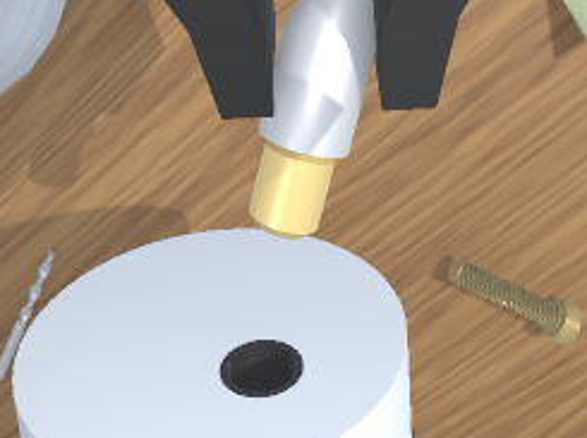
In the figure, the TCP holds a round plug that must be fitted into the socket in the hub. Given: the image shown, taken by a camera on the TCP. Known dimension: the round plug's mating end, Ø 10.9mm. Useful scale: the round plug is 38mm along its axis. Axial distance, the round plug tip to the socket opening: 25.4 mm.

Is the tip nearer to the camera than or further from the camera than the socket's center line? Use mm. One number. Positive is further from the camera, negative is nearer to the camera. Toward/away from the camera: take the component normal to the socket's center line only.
-2.0
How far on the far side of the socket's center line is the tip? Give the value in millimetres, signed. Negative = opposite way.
-2.0
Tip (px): [280, 227]
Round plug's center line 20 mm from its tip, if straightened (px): [270, 102]
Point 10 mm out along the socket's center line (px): [256, 312]
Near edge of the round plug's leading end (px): [282, 238]
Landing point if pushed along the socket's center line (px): [292, 372]
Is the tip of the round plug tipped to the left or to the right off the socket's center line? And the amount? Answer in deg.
19° left
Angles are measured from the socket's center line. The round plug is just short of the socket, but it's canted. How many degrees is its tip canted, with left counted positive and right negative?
+19°
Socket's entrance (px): [261, 367]
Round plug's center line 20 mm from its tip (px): [313, 102]
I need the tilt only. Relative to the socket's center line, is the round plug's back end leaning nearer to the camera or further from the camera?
Further
